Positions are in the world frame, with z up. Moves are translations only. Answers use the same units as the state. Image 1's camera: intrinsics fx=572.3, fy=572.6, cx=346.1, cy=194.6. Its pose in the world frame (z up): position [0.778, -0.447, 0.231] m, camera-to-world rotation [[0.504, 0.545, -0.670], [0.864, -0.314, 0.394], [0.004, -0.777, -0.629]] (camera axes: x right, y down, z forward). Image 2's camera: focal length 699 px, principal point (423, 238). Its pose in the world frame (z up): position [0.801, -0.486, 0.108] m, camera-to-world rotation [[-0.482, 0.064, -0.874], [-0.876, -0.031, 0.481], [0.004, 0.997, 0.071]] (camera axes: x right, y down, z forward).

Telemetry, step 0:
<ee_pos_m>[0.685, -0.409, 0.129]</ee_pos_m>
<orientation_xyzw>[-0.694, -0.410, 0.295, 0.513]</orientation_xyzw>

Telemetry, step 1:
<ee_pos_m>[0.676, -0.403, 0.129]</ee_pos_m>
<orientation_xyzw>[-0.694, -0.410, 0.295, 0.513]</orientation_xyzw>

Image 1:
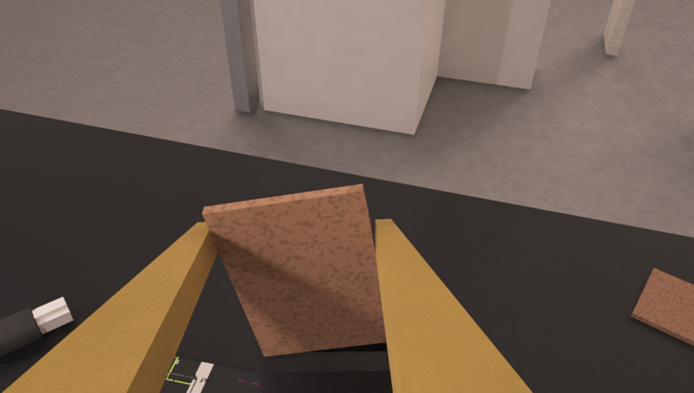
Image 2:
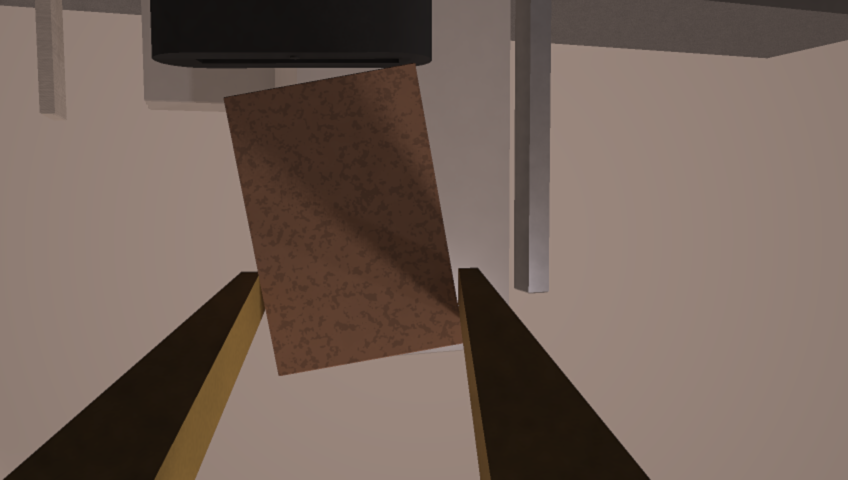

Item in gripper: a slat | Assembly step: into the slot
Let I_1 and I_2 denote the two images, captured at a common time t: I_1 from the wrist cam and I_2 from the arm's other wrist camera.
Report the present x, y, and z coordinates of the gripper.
[0.676, -0.403, 0.129]
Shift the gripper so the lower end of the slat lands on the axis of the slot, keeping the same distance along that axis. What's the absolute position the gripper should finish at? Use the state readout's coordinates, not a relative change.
[0.675, -0.397, 0.129]
